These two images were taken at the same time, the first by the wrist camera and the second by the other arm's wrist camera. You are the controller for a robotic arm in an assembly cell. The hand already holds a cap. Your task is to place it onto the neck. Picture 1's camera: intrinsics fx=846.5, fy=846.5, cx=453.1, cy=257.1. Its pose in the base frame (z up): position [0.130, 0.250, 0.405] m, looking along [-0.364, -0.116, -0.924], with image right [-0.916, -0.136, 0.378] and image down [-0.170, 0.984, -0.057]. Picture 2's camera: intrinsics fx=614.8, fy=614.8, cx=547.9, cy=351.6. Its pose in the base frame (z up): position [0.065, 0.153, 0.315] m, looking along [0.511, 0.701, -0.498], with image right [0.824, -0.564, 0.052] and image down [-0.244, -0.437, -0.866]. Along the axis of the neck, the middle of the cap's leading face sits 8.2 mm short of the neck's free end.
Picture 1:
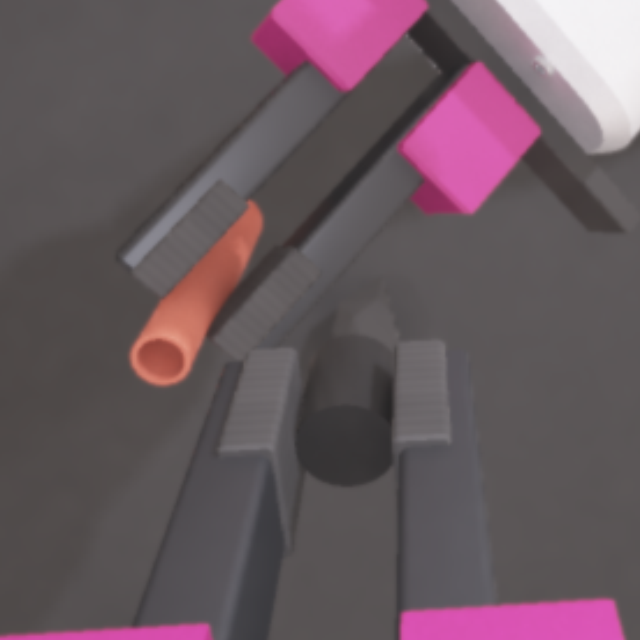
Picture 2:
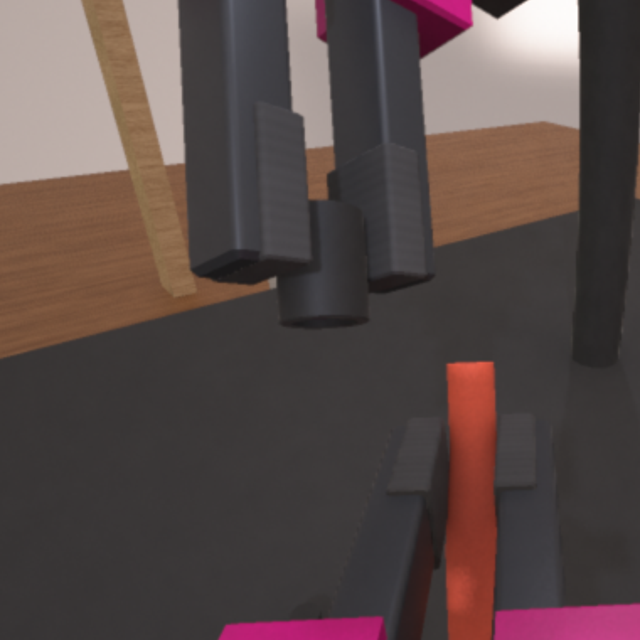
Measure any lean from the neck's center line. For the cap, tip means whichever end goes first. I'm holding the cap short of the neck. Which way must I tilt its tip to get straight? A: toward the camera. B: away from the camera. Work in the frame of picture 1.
B
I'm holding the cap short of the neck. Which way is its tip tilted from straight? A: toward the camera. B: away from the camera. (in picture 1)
A
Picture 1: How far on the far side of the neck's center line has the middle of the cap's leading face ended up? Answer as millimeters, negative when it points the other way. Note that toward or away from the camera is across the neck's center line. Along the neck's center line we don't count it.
-12.8
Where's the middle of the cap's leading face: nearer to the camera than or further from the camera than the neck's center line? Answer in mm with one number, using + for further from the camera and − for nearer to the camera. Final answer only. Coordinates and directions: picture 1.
-12.8
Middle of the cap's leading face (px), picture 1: (354, 371)
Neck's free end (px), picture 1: (160, 359)
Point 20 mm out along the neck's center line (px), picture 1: (127, 421)
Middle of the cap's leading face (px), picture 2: (325, 323)
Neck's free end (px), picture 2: (470, 362)
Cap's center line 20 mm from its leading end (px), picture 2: (319, 214)
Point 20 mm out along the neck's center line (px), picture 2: (467, 273)
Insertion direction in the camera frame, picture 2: [0.04, 1.00, -0.01]
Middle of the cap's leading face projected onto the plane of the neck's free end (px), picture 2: (327, 368)
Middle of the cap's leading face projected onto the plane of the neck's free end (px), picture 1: (356, 349)
